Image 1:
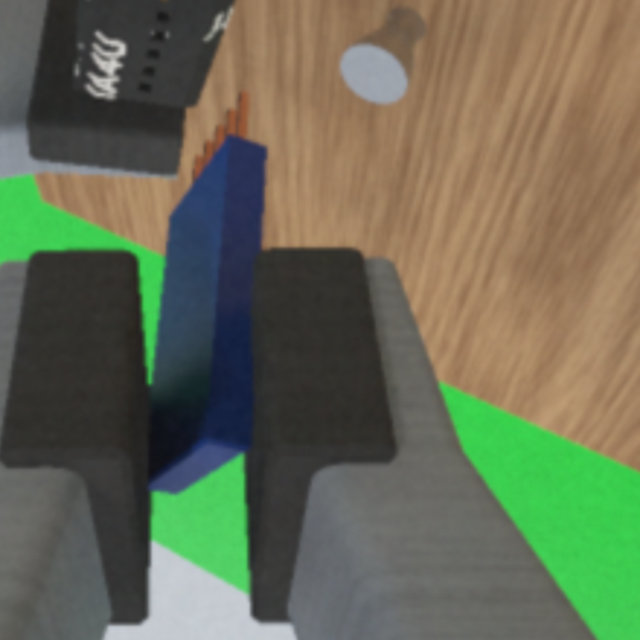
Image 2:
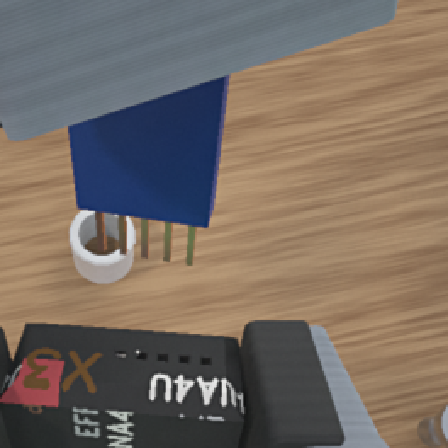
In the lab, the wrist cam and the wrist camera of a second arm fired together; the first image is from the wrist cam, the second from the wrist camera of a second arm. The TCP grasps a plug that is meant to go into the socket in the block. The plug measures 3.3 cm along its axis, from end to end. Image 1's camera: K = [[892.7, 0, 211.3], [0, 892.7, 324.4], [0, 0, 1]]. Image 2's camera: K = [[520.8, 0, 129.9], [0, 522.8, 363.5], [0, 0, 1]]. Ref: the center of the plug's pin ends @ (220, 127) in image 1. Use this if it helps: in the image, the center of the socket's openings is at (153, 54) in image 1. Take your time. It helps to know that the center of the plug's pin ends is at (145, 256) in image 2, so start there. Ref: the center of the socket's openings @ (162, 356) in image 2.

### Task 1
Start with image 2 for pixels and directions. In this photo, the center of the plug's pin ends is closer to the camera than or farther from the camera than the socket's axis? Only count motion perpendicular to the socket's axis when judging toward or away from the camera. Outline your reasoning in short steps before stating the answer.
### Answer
Image 2: tip at (145, 256), socket at (162, 356)
Image 1: tip at (220, 127), socket at (153, 54)
Let g be the gap along the axis, d the offset away from image 2's camera, and s the offset to the right in image 2
s ≈ -2.6 mm
In image 2 it looks 11.2 mm out along the axis: 0.71 g + 0.71 d + 0.02 s = 11.2
In image 1 it looks 6.2 mm across the axis (right is positive): 0.99 d - 0.14 s = 6.2
Solving: g = 10.0 mm, d = 5.9 mm
Final answer: farther

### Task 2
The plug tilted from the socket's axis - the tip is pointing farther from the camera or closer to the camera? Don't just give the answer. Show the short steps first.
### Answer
Tip at (145, 256)
10 mm back along its center line: (145, 175)
If it were straight, that would be at (148, 170)
The difference has a component of 4.6 px closer to the camera
At about 4.73 px/mm, that's 4.6 / 4.73 = 1.0 mm
Its back end leans asin(1.0 / 10) = 6° that way, so its tip points farther from the camera
Final answer: farther

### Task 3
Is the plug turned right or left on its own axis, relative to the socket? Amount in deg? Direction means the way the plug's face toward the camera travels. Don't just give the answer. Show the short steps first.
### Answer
Across its tip, its midline runs from (99, 248) to (192, 263)
Matched to the socket, that would run from (97, 253) to (193, 258)
So it's rolled about 10° left
Final answer: left, 10°

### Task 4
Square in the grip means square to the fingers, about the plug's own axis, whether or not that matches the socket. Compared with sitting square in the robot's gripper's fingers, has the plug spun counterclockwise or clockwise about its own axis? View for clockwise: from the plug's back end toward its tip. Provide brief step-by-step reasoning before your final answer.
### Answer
Across its tip, its midline runs from (99, 248) to (192, 263)
Square in the fingers, that would run from (97, 261) to (192, 251)
So it's rolled about 23° clockwise
Final answer: clockwise
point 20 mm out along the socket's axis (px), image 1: (152, 229)
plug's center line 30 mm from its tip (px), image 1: (194, 431)
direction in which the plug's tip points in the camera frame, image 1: [0.07, -0.89, 0.46]
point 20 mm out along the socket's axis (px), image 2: (174, 201)
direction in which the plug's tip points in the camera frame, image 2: [0.02, 0.62, 0.78]
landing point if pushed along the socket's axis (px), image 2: (143, 322)
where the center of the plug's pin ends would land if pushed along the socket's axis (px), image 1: (217, 44)
